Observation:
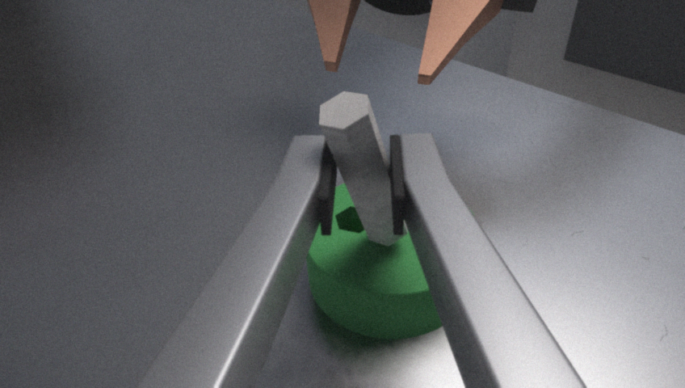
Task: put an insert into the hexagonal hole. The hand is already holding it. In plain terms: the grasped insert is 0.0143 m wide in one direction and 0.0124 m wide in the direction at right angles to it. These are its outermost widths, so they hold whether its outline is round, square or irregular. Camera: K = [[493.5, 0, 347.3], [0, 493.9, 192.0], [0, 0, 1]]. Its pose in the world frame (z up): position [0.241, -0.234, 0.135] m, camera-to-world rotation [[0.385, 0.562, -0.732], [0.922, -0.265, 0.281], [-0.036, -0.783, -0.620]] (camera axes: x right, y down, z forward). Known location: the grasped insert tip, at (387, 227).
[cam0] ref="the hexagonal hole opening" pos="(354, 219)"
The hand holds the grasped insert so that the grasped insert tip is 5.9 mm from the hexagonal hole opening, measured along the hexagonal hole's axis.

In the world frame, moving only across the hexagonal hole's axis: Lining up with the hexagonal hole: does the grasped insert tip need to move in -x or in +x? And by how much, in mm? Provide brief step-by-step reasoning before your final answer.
Move right ≈ -10.9 mm, along [0.41, 0.91, 0.00]
Move away from the camera ≈ 10.8 mm, along [-0.91, 0.41, 0.00]
x: -10.9 × 0.41 + 10.8 × -0.91 = -14.3 mm
Final answer: -x, 14.3 mm
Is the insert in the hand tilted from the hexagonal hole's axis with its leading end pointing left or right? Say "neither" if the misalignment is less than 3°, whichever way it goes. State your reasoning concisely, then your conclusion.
Leading end at (387, 227)
50 mm back along its center line: (344, 110)
If it were straight, that would be at (390, 84)
The difference has a component of 46.6 px left
At about 3.97 px/mm, that's 46.6 / 3.97 = 11.7 mm
Its upper end leans asin(11.7 / 50) = 14° that way, so its leading end points right
Final answer: Right
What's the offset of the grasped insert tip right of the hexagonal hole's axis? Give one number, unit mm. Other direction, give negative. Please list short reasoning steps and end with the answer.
Leading end at (387, 227), hexagonal hole at (354, 219)
Gap along the axis ≈ 5.9 mm
Pushed straight in, it lands at (387, 241)
Its miss has a component of 32.4 px right
Scale that way ≈ 2.97 px/mm
Offset = 32.4 / 2.97 = 10.9 mm
Final answer: 10.9
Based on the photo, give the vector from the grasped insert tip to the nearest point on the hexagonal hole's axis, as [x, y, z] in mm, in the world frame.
[-14.4, -5.5, 0.0]
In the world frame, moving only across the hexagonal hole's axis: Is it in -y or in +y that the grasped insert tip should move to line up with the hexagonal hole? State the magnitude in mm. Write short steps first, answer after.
Move right ≈ -10.9 mm, along [0.41, 0.91, 0.00]
Move away from the camera ≈ 10.8 mm, along [-0.91, 0.41, 0.00]
y: -10.9 × 0.91 + 10.8 × 0.41 = -5.5 mm
Final answer: -y, 5.5 mm
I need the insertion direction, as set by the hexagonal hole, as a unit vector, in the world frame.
[0.00, 0.00, -1.00]
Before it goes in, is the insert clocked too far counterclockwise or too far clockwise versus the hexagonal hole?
clockwise
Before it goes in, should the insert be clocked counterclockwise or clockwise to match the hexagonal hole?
counterclockwise
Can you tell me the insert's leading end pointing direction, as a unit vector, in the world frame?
[-0.07, 0.29, -0.95]
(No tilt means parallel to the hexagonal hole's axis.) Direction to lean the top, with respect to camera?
Away from the camera.
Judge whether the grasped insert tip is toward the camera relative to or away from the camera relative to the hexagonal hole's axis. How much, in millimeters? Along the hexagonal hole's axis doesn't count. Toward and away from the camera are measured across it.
Toward, 10.8 mm
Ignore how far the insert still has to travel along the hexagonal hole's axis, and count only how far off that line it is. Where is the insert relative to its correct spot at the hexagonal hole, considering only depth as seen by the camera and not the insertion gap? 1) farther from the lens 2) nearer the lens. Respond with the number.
2
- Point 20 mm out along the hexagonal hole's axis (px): (353, 172)
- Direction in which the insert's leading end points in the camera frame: [0.27, 0.63, 0.73]
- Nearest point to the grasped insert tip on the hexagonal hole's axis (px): (354, 206)
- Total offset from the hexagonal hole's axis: 15.4 mm
